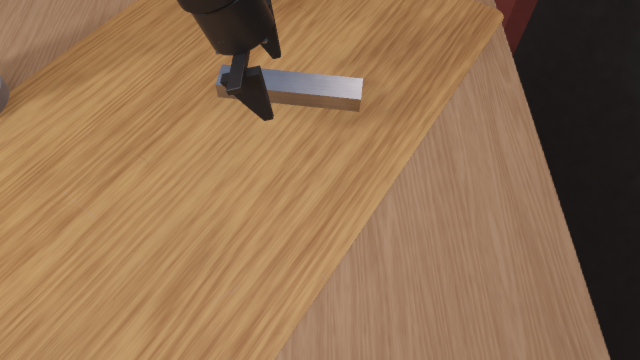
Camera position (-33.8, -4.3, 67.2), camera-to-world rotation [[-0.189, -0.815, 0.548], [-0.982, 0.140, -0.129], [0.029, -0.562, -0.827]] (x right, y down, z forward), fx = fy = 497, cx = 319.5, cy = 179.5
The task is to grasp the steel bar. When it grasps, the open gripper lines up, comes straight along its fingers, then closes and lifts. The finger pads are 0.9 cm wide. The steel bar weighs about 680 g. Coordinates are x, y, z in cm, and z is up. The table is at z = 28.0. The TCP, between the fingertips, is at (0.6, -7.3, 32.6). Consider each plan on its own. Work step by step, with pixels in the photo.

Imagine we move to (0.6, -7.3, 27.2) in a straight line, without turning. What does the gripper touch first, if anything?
Path of the gripper's tip: (273, 86) to (276, 123)
Height above the table: 4.6 cm to -0.8 cm
After 2.6 cm, a finger hits the steel bar at (275, 78).
Answer: The steel bar

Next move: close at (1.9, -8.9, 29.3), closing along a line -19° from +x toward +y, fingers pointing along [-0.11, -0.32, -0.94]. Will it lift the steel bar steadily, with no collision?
Open fingertips: (281, 126) and (294, 72)
Their height above the table: 1.3 cm
Way in: clear.
The fingers overlap it by 0.8 cm from their tips.
Width at the pads: 3.0 cm
Once gripped, the pads press on it head-on.
Weight: about 680 g
Center of mass: (290, 87)
The pads can hold that.
Answer: Yes.

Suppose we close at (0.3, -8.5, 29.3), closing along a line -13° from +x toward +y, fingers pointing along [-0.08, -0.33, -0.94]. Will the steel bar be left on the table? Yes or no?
Open fingertips: (284, 140) and (290, 83)
Their height above the table: 1.3 cm
Way in: a finger hits the steel bar at (284, 78).
Answer: Yes

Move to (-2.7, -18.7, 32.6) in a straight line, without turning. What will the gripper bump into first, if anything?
Path of the gripper's tip: (273, 86) to (395, 96)
Height above the table: 4.6 cm to 4.6 cm
Nothing is in the way.
Answer: Nothing

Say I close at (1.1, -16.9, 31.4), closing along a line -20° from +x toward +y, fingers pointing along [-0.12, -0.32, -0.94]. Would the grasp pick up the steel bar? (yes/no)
Open fingertips: (363, 109) and (371, 54)
Their height above the table: 3.4 cm
Way in: clear.
Between the pads: nothing. They close 4.0 cm to the side of it.
Answer: no

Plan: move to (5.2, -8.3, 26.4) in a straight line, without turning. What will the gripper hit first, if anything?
Path of the gripper's tip: (273, 86) to (278, 96)
Height above the table: 4.6 cm to -1.6 cm
After 5.7 cm, a finger hits the table at (277, 68).
Answer: The table

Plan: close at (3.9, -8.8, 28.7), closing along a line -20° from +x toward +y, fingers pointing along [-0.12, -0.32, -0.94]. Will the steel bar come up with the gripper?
Open fingertips: (276, 116) and (291, 64)
Their height above the table: 0.7 cm
Way in: clear.
The fingers overlap it by 1.4 cm from their tips.
Width at the pads: 3.0 cm
Once gripped, the pads press on it head-on.
Weight: about 680 g
Center of mass: (290, 87)
The pads can hold that.
Answer: Yes.

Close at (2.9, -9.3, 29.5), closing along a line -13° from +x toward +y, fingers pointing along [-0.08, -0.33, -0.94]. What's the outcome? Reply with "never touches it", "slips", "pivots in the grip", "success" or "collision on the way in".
Open fingertips: (287, 118) and (292, 64)
Their height above the table: 1.5 cm
Way in: clear.
The fingers overlap it by 0.6 cm from their tips.
Width at the pads: 3.0 cm
Once gripped, the pads press on it head-on.
Weight: about 680 g
Center of mass: (290, 87)
The pads can hold that.
Answer: success
